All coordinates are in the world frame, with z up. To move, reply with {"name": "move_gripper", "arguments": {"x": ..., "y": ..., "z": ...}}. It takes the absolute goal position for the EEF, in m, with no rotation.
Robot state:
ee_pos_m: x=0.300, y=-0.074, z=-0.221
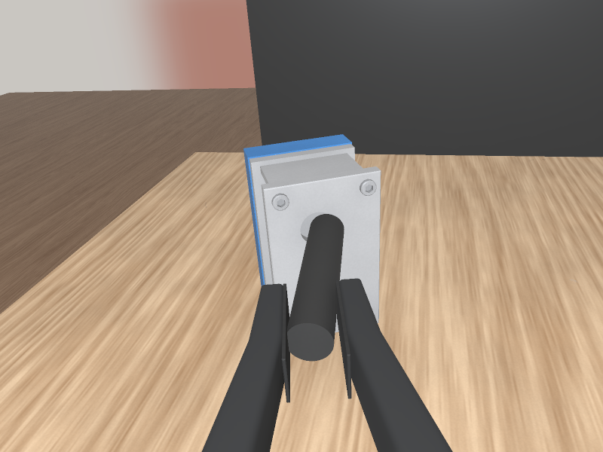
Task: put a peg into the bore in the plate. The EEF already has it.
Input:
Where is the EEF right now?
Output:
x=0.300, y=-0.074, z=-0.221
